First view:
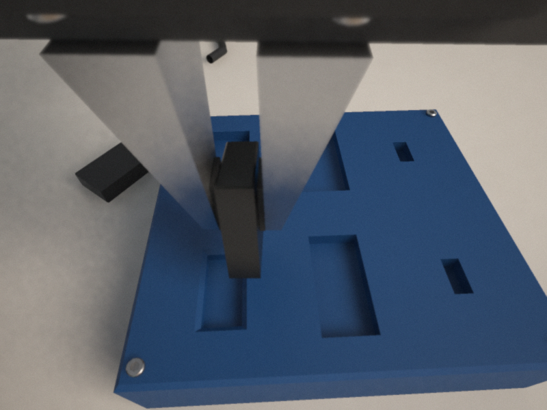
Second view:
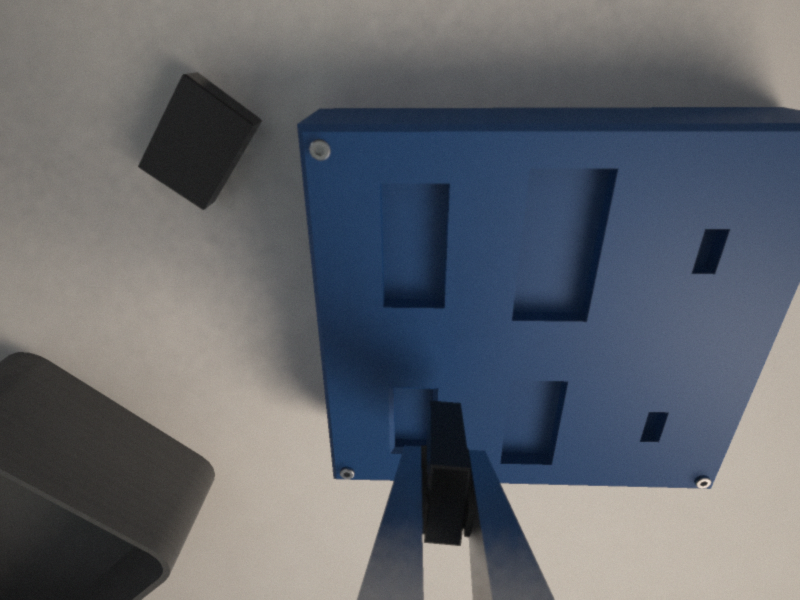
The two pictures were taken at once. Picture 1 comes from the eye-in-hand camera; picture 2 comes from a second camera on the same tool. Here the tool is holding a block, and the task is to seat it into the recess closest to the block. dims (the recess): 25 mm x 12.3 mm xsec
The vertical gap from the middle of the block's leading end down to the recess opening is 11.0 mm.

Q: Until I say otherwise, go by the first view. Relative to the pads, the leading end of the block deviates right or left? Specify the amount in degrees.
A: Right, 1.9 degrees
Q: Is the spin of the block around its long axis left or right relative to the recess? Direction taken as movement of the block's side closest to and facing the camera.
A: Left
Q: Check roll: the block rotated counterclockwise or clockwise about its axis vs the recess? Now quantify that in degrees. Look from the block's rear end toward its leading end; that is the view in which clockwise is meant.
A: Clockwise, 3.5 degrees
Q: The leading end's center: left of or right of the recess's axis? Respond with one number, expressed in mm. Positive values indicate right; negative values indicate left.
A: 9.7
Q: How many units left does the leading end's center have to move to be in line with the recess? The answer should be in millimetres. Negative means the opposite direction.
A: 9.7
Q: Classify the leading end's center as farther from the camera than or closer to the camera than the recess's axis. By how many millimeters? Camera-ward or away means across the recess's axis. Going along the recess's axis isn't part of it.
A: Farther, 4.1 mm
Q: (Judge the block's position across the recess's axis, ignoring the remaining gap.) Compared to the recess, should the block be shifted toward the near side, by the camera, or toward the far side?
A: Toward the near side, 4.1 mm.
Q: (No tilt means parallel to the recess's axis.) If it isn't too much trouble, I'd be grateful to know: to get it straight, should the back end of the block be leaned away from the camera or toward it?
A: Toward
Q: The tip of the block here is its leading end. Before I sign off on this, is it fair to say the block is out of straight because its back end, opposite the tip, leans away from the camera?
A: Yes
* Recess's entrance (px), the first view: (222, 286)
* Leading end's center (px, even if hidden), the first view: (248, 251)
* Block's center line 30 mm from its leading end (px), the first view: (239, 167)
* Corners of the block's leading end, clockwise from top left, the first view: (238, 228), (262, 228), (259, 278), (231, 278)
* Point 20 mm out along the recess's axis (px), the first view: (213, 254)
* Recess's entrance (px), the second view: (413, 422)
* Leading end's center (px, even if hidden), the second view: (442, 433)
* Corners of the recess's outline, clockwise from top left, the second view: (393, 391), (433, 391), (431, 451), (394, 450)
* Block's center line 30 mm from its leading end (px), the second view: (446, 502)
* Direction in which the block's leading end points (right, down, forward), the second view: [0.05, -0.27, 0.96]
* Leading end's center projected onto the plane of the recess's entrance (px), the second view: (440, 408)
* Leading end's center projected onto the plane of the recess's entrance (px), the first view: (250, 268)
